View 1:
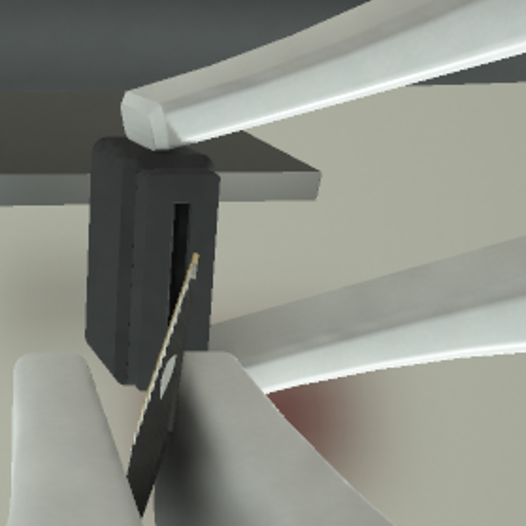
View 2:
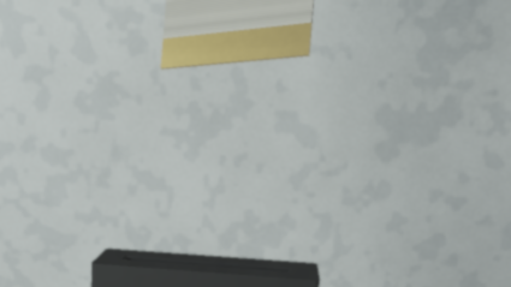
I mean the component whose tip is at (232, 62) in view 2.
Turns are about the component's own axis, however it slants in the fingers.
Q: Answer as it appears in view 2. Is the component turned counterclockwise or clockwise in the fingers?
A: counterclockwise
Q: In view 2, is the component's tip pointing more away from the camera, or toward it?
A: toward
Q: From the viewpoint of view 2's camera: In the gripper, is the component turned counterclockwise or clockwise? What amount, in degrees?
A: counterclockwise, 14 degrees
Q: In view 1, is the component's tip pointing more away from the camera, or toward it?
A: away
